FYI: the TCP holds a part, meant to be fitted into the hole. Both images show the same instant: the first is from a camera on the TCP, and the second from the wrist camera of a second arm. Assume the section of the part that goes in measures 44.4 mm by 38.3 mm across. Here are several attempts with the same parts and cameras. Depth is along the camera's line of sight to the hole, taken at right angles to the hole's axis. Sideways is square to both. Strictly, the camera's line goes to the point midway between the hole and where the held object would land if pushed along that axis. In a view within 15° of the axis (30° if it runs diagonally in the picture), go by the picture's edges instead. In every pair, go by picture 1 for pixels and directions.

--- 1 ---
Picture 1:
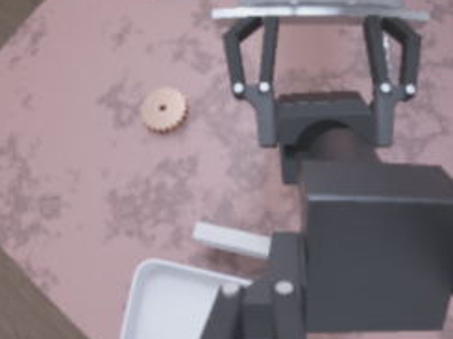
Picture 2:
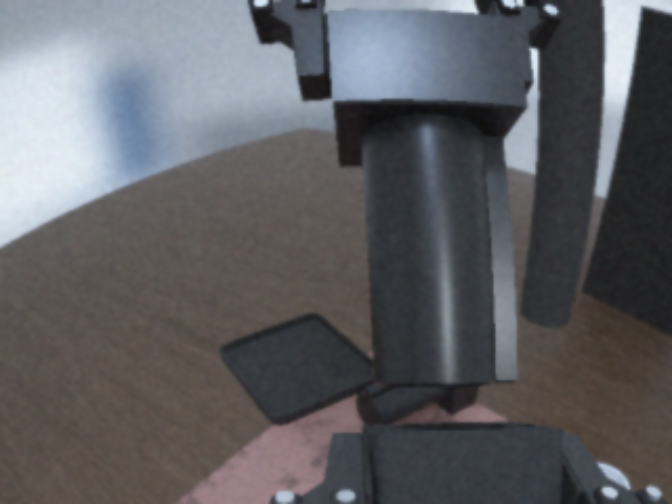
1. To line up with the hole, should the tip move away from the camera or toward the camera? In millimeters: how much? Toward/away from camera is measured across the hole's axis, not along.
Toward, 2.4 mm
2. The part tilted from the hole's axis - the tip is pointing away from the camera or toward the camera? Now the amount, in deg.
Away, 4.6°
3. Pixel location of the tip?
(340, 160)
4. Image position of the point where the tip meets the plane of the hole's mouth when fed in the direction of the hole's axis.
(338, 151)

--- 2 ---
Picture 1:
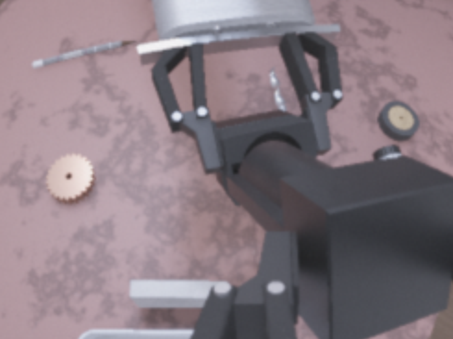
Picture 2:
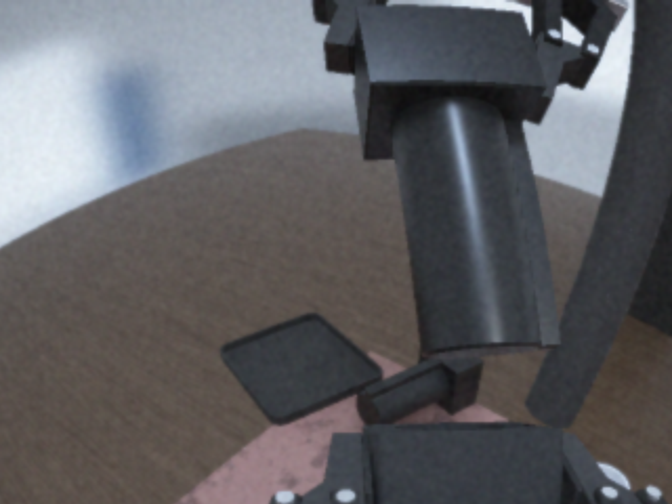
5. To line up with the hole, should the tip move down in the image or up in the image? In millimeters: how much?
Up, 0.1 mm
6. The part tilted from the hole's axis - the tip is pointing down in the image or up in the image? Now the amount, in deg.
Up, 0.4°
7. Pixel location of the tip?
(271, 174)
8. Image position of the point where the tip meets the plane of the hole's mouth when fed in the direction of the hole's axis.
(259, 164)

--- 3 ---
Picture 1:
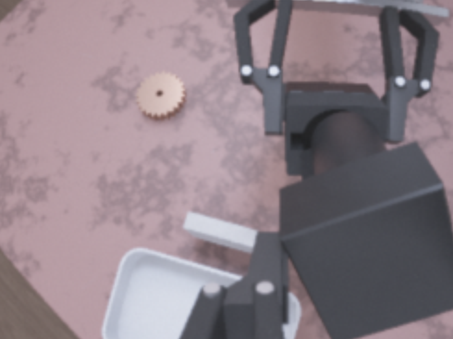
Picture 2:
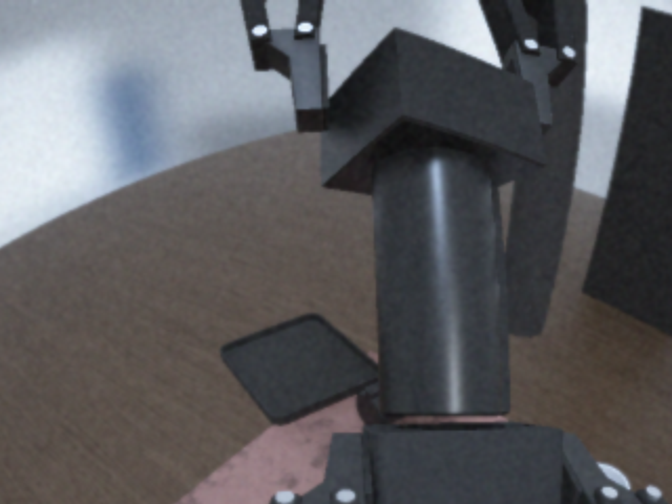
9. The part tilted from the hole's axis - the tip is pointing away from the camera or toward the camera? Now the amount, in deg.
Toward, 0.4°
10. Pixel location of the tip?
(345, 143)
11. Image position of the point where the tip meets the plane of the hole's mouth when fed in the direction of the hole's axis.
(344, 141)

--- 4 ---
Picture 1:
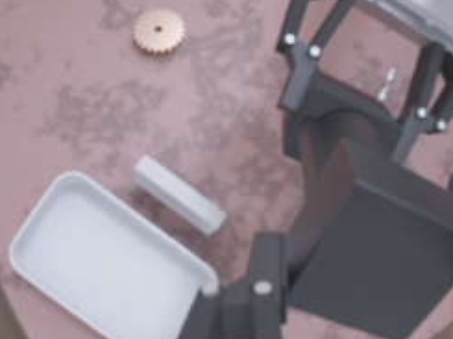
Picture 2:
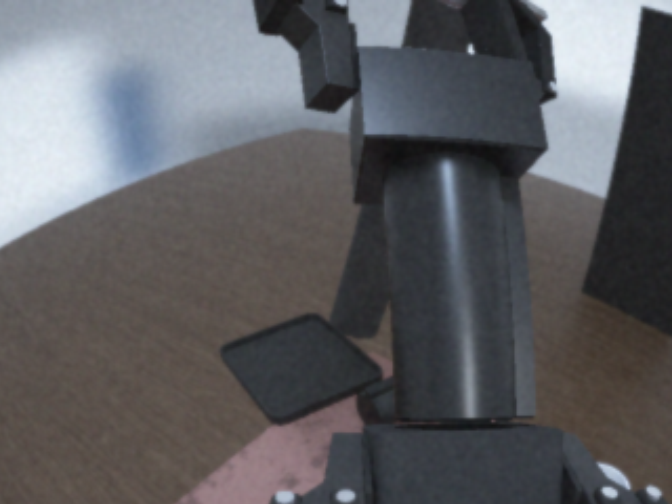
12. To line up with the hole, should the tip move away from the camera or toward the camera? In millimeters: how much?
0.0 mm
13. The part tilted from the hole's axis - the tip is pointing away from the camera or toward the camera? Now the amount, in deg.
Toward, 0.5°
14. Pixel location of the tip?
(343, 142)
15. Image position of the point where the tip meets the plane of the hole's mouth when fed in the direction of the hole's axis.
(343, 141)

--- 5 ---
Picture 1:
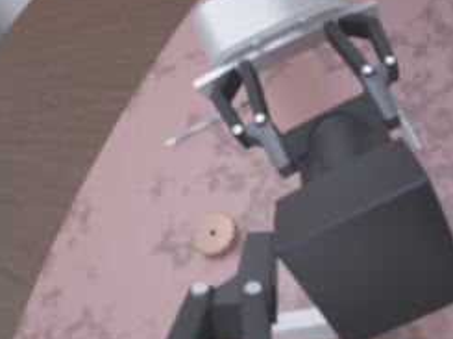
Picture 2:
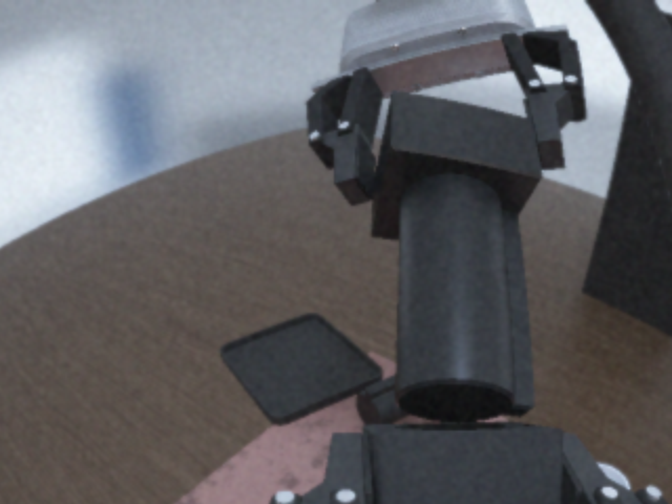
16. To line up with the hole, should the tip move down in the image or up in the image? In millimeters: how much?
0.0 mm
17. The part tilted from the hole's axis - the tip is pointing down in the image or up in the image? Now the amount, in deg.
Up, 20.5°
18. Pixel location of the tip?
(342, 146)
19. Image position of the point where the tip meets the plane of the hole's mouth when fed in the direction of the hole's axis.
(341, 145)

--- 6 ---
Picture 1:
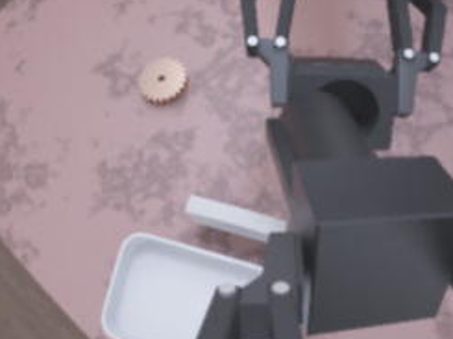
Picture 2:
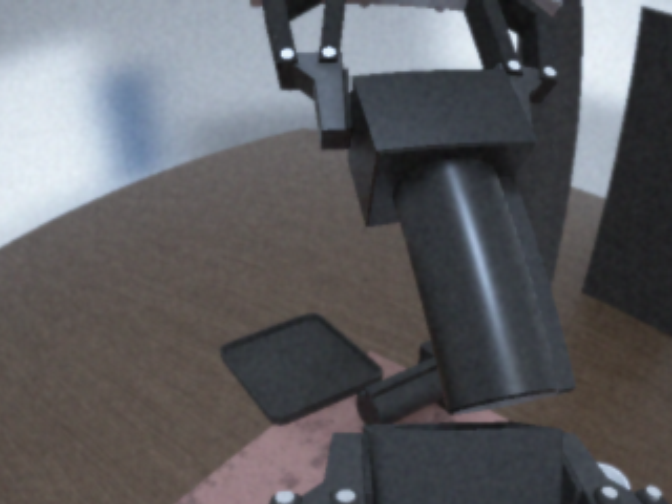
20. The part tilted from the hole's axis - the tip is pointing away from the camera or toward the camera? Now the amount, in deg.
Toward, 10.7°
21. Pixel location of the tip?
(312, 122)
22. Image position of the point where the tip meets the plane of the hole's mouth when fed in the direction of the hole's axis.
(311, 119)
